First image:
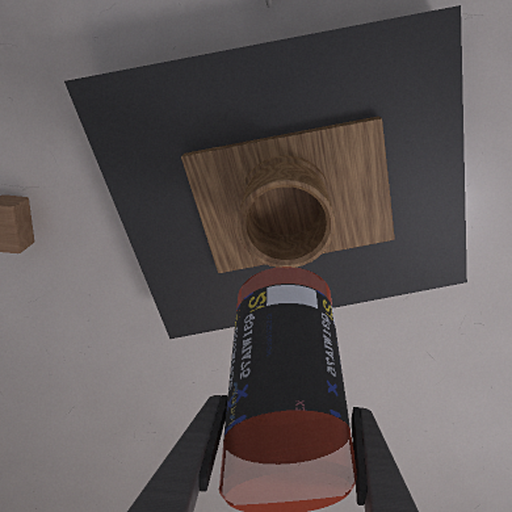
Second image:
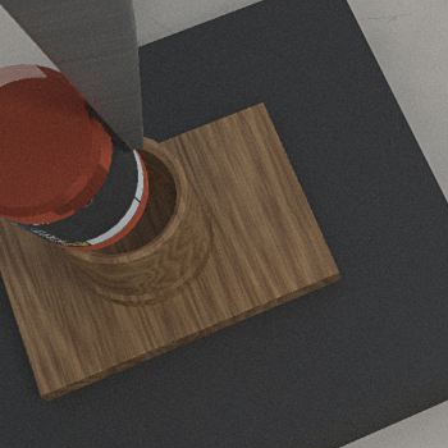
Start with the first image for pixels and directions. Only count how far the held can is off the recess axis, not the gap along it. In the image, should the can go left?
No

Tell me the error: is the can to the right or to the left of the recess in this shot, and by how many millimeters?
To the left, 1 millimeter

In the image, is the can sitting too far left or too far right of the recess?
Left

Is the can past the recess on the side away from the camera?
Yes

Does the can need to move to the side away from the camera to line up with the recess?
No

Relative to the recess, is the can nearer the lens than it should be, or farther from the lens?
Farther

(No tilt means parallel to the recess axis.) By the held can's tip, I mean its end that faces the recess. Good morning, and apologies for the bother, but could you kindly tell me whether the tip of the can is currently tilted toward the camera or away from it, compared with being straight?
Toward

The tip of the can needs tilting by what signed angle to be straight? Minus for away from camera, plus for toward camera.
-15°
